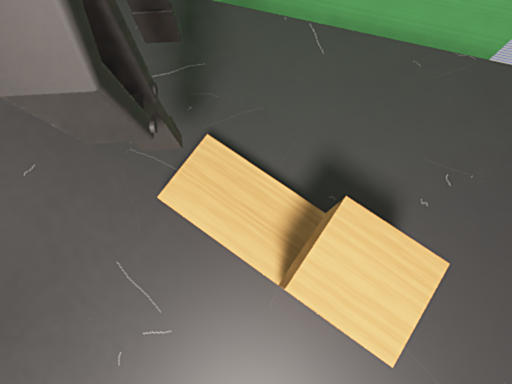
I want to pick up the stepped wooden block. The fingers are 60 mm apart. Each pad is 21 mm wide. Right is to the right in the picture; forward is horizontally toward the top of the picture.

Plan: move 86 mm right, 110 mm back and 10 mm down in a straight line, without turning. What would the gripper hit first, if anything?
The stepped wooden block
